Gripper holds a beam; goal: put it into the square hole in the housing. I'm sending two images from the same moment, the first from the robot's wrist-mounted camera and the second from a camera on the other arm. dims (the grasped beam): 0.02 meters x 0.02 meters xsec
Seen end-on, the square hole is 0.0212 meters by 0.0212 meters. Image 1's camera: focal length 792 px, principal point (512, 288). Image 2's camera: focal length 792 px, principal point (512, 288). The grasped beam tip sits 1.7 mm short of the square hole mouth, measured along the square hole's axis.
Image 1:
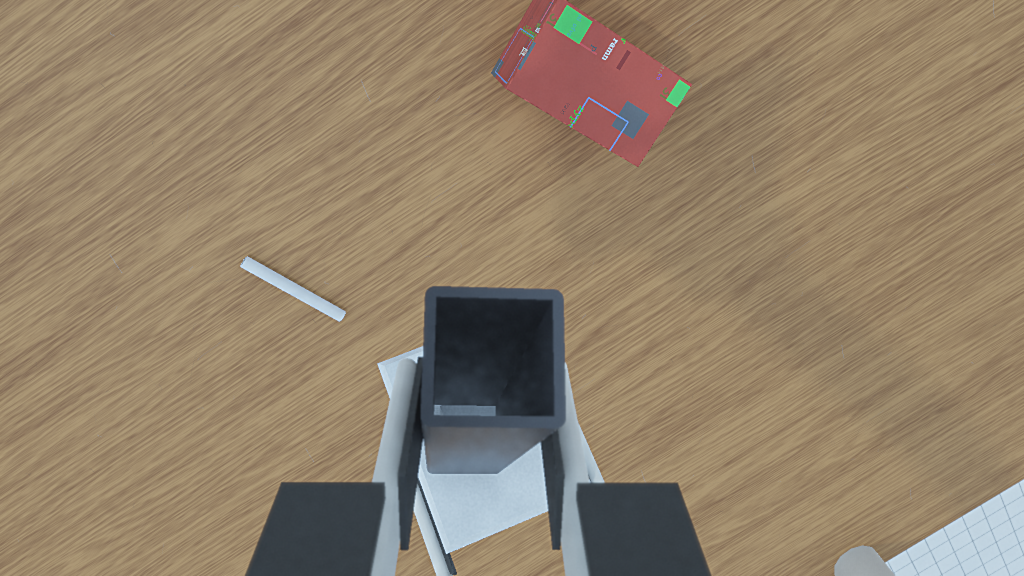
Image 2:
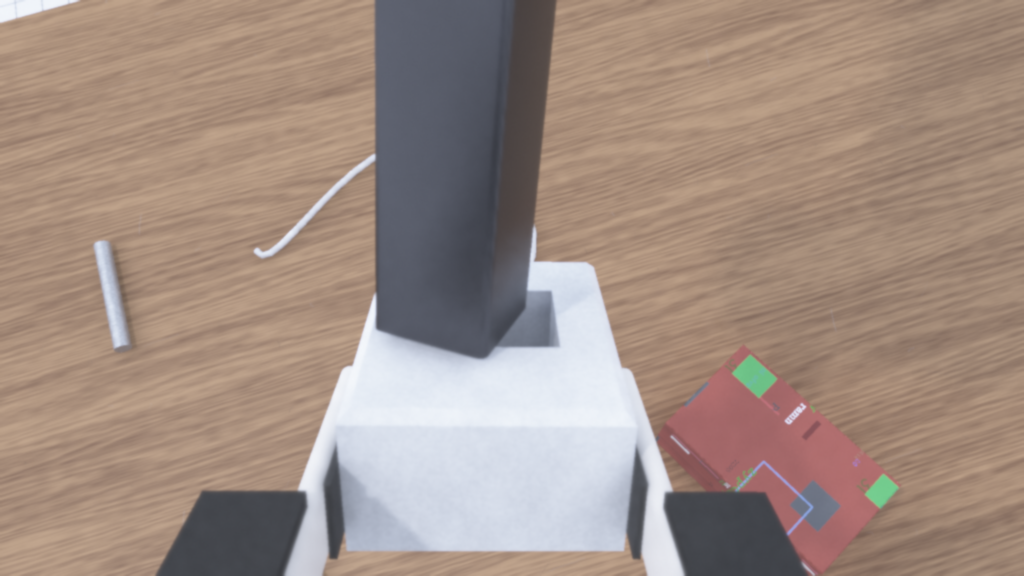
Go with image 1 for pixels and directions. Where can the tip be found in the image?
(464, 436)
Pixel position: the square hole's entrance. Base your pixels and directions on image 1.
(484, 416)
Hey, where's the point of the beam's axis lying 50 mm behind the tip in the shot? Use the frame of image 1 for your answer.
(473, 412)
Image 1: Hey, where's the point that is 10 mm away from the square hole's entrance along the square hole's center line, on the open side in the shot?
(484, 410)
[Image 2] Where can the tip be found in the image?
(453, 316)
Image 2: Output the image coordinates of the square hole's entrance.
(495, 316)
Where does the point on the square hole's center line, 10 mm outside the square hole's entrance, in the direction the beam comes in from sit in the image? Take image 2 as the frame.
(496, 264)
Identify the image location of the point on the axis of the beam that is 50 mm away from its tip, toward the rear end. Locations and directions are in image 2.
(469, 10)
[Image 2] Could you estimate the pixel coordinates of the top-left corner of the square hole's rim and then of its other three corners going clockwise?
(438, 289), (551, 290), (560, 347), (430, 346)
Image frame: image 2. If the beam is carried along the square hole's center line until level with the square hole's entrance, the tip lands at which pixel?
(453, 325)
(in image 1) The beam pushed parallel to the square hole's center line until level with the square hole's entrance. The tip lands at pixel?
(464, 437)
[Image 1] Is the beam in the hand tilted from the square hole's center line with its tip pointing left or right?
left
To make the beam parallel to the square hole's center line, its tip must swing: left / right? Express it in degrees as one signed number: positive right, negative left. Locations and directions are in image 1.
+3.9
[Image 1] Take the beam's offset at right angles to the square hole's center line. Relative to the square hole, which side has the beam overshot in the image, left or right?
Left
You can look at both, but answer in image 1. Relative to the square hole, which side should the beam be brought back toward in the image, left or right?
Right
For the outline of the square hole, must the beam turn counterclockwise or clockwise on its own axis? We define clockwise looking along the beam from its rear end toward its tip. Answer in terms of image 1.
counterclockwise
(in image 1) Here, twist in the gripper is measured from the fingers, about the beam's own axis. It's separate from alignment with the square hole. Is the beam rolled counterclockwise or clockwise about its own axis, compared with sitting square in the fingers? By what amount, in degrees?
0.0 degrees
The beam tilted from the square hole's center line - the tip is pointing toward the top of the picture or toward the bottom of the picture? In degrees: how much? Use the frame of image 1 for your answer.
up, 1.1 degrees
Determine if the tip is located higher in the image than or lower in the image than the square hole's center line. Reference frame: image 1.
lower
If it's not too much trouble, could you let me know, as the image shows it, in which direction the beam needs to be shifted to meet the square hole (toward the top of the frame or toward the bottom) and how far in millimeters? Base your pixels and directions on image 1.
Toward the top of the frame, 5.8 mm
